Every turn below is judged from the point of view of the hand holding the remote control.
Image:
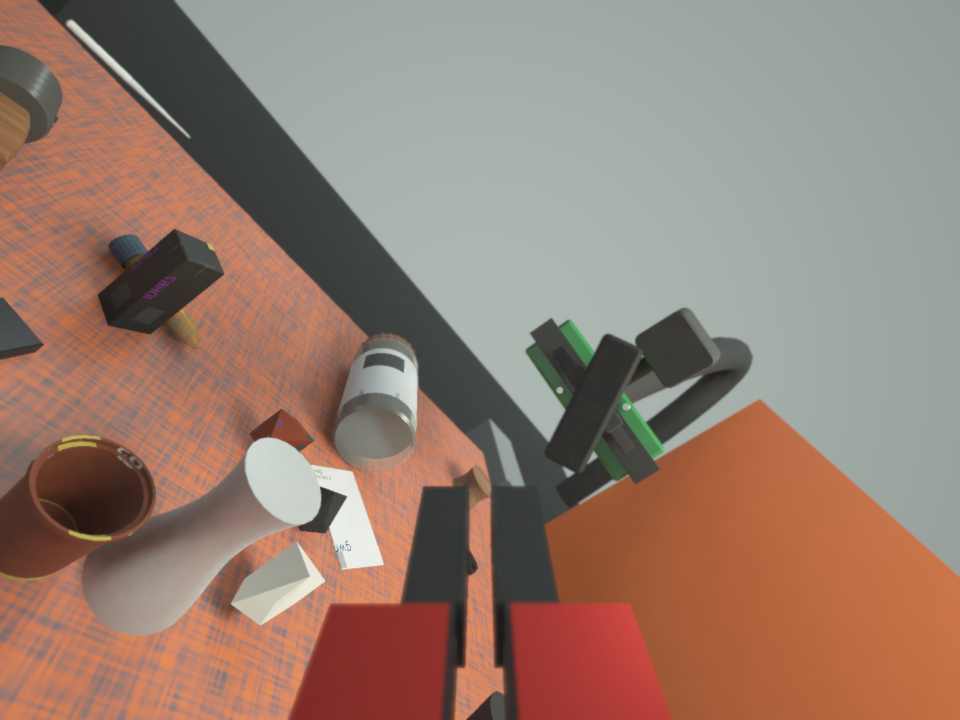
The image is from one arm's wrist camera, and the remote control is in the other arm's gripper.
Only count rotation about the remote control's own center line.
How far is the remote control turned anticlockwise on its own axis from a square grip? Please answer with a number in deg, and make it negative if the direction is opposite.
-29
